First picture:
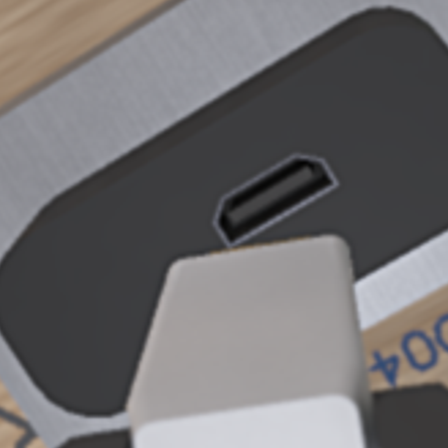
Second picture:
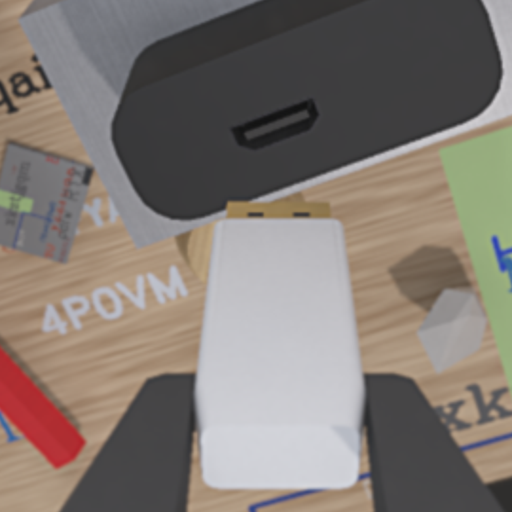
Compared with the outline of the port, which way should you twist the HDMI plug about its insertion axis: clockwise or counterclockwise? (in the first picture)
Twist it counterclockwise.
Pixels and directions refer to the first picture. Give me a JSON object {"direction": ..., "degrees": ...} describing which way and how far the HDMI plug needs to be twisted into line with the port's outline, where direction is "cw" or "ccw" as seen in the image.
{"direction": "ccw", "degrees": 21.4}
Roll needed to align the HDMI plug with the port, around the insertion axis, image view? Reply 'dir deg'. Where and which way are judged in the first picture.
ccw 21.4
